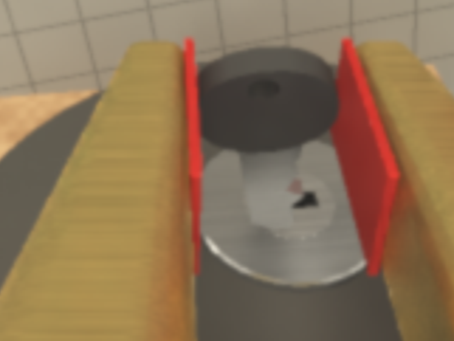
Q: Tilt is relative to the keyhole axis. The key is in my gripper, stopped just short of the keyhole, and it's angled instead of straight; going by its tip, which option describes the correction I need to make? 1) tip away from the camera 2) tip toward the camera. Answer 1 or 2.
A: 2
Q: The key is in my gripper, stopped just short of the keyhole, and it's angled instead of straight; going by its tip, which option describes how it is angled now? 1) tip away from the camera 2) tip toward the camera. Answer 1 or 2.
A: 1
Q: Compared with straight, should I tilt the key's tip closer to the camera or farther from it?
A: Closer to the camera.
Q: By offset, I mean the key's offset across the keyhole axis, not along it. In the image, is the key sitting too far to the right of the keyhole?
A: No
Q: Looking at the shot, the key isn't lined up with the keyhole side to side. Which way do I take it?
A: Right
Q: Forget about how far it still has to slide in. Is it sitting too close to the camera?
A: Yes
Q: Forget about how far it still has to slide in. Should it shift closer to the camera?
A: No
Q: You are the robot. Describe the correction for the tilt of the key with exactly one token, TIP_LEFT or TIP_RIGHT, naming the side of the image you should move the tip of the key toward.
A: TIP_LEFT
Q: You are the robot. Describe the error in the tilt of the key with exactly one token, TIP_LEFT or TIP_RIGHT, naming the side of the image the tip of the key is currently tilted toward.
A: TIP_RIGHT
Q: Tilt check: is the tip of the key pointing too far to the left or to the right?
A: right
